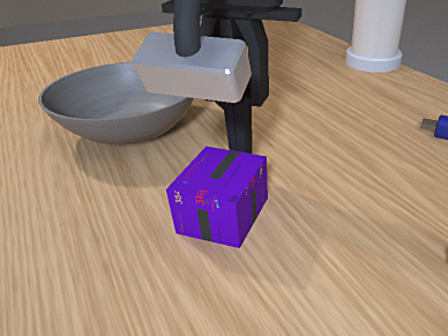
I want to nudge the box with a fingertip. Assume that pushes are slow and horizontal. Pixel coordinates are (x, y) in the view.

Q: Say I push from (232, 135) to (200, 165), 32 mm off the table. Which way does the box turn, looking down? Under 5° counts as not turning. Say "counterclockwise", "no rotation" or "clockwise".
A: counterclockwise
